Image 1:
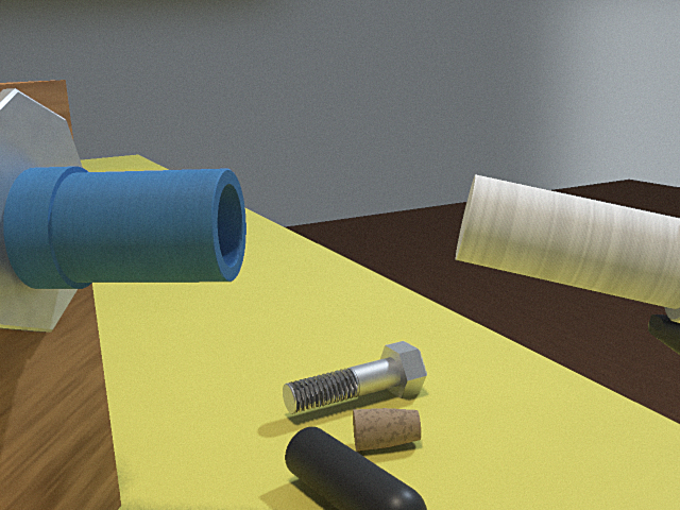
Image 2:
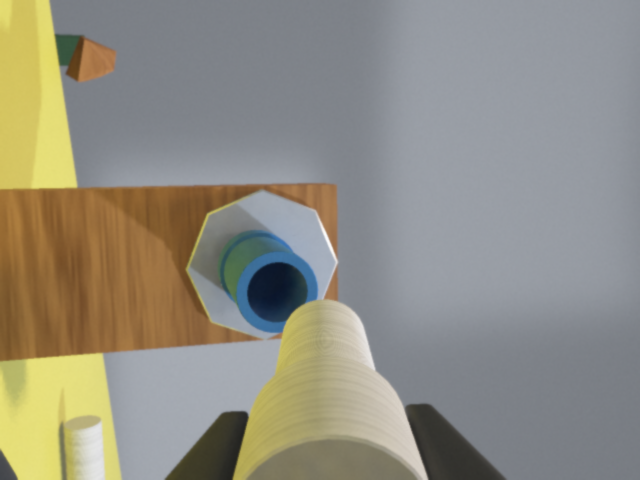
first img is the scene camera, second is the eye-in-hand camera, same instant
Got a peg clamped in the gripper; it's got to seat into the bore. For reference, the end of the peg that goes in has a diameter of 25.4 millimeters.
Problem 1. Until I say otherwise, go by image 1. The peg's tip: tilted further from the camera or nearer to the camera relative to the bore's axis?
nearer

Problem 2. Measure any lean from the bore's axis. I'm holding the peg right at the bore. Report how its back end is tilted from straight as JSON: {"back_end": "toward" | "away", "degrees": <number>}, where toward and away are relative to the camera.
{"back_end": "away", "degrees": 3}

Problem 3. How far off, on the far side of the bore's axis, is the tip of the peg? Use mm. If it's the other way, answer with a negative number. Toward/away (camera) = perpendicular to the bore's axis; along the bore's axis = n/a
0

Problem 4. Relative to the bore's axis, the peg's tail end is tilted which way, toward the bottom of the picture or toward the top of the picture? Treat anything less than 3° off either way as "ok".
down

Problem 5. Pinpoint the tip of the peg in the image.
(465,217)

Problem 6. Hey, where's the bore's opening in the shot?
(230,225)

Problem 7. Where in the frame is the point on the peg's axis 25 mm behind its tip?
(550,236)

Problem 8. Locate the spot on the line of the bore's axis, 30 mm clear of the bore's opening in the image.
(326,224)

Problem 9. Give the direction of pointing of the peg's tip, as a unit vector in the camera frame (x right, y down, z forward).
[-0.97, -0.22, 0.10]

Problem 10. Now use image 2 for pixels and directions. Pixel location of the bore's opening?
(277,292)

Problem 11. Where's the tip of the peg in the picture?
(323,340)

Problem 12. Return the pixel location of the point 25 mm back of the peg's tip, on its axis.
(324,367)

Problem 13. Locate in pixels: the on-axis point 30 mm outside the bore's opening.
(292,308)

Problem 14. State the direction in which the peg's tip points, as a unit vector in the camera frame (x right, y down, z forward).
[-0.01, -0.13, 0.99]

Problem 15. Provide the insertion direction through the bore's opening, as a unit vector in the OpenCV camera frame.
[-0.24, -0.12, 0.96]

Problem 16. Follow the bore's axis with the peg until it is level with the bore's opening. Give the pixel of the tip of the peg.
(280,292)

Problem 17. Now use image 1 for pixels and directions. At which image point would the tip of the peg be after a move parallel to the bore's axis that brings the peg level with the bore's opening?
(230,221)
